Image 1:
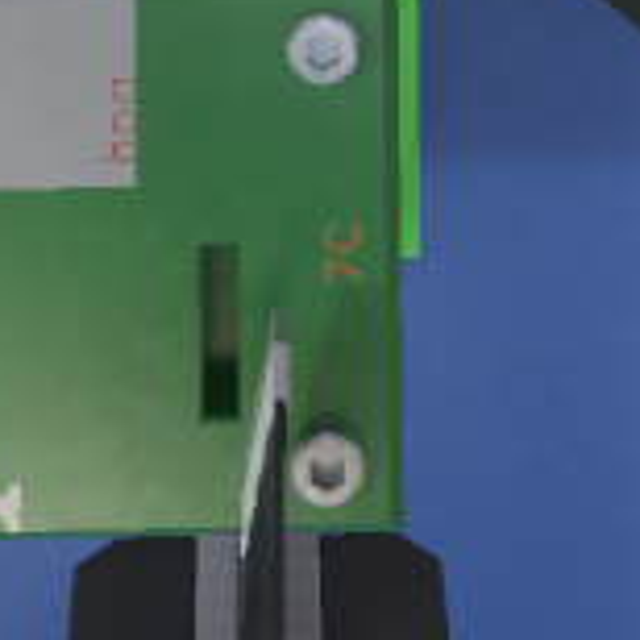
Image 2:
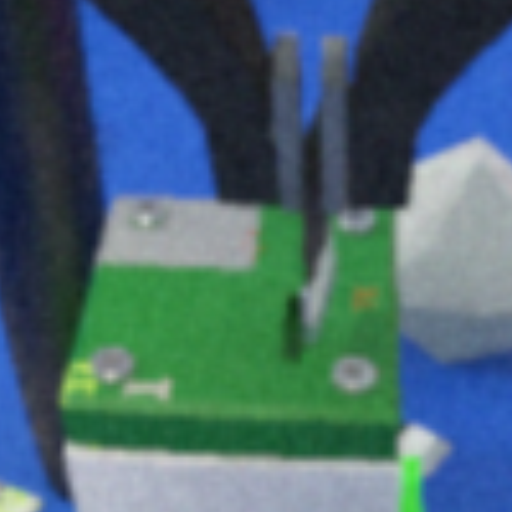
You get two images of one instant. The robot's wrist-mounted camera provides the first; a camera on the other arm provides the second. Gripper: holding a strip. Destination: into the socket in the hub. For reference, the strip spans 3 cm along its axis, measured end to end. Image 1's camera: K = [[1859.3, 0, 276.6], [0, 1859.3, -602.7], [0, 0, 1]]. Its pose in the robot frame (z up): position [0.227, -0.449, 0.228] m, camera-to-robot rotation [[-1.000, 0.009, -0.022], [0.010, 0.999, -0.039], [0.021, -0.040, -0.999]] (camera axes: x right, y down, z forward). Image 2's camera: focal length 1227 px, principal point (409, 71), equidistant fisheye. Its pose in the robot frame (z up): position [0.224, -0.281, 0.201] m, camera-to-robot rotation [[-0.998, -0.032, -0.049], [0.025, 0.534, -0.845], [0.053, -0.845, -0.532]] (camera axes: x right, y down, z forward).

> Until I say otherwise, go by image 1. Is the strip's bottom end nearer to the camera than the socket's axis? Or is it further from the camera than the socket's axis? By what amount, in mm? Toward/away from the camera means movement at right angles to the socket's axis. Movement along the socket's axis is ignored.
1.5 mm further

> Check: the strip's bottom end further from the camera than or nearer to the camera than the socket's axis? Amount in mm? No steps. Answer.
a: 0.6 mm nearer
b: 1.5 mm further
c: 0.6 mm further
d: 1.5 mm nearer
b

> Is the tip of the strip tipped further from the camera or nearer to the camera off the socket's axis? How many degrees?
6 degrees nearer

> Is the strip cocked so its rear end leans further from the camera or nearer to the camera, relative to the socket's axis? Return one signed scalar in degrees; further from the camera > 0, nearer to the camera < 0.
6

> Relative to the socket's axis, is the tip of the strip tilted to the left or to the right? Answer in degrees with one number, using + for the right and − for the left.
2

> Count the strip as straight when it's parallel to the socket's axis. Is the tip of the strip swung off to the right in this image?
Yes.

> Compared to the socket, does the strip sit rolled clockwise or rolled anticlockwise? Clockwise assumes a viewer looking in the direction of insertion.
clockwise

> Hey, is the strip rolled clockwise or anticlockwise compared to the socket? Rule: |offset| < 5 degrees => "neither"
clockwise

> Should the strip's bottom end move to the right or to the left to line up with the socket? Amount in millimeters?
3.2 mm left

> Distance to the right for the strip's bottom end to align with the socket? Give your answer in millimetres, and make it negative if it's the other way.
-3.2

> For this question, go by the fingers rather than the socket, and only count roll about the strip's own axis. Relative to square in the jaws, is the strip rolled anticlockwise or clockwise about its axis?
clockwise
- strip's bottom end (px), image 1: (267, 382)
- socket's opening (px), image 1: (220, 333)
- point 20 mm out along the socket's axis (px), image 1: (217, 490)
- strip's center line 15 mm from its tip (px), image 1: (264, 533)
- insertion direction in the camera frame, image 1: [-0.02, 0.04, 1.00]
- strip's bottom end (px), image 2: (320, 312)
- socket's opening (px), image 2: (294, 325)
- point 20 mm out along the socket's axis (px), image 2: (293, 196)
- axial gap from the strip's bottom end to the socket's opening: 3.8 mm
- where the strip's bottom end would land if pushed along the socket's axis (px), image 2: (320, 335)
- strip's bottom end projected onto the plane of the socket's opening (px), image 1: (266, 355)

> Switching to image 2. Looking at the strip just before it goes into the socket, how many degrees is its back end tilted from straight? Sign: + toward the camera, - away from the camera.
+6°

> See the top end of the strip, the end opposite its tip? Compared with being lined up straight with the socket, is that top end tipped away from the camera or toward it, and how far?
Toward the camera, 6 degrees.
